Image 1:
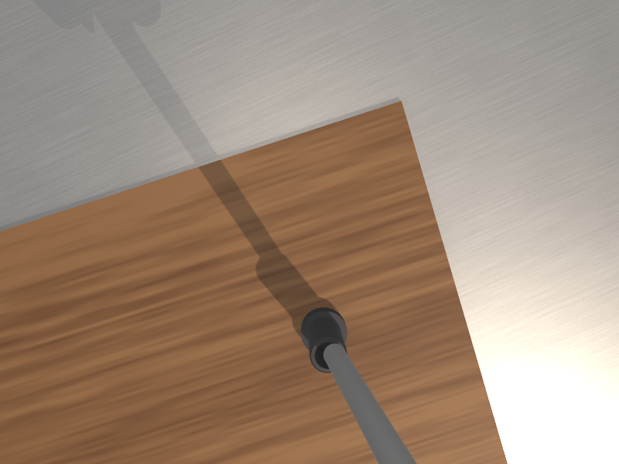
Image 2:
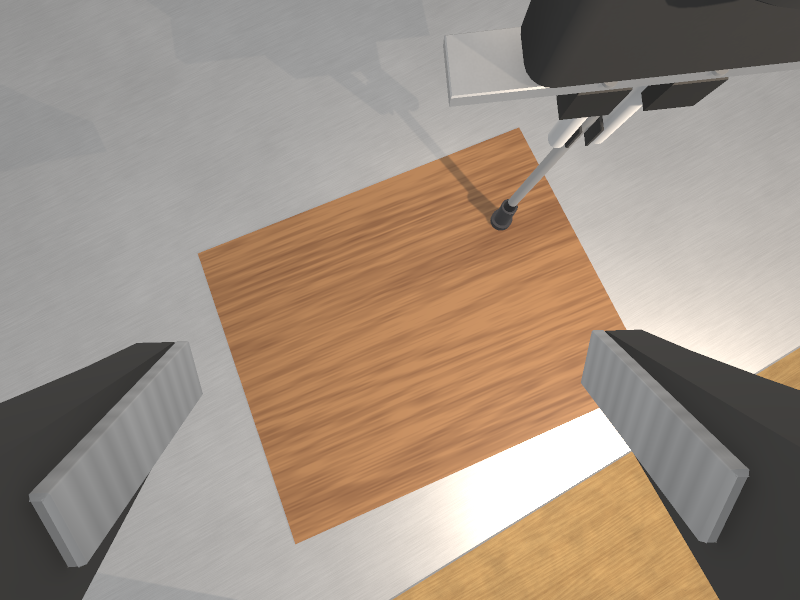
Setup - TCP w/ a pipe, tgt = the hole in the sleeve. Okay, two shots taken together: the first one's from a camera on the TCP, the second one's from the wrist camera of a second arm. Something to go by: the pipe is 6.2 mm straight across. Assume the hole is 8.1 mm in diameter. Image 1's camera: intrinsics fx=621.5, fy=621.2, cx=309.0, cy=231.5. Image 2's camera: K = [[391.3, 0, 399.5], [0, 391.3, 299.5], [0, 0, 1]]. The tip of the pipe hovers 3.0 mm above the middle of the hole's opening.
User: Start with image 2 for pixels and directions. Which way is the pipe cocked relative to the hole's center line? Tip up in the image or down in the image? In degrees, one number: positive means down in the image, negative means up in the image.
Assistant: 0

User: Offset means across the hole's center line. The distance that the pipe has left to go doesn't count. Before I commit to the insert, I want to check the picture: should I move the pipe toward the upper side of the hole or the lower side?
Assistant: Move it toward the lower side in the picture.

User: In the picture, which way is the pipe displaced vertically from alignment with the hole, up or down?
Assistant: Up

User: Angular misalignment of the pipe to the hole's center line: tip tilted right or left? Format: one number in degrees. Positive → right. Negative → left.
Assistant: -7

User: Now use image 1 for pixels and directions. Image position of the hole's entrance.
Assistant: (328, 355)

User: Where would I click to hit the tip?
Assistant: (334, 354)

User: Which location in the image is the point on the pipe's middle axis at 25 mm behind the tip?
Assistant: (353, 388)

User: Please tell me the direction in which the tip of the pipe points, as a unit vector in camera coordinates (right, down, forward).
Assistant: [-0.16, -0.15, 0.98]

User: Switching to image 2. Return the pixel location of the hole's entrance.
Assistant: (509, 206)

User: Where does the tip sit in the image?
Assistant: (512, 202)

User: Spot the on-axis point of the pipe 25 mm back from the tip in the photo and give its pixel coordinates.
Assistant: (529, 184)

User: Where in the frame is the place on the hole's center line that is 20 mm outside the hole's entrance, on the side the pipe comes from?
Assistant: (518, 192)

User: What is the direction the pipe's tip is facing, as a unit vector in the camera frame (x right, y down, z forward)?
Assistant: [-0.11, 0.19, 0.98]

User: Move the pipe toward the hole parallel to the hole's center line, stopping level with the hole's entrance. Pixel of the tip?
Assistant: (511, 204)

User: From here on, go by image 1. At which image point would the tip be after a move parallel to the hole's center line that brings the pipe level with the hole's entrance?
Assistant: (333, 350)

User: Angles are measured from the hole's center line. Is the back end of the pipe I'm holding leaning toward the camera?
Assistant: No.

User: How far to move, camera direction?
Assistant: 1.1 mm away from the camera.

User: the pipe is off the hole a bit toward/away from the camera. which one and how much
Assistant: toward, 1.1 mm

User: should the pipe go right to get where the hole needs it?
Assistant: no
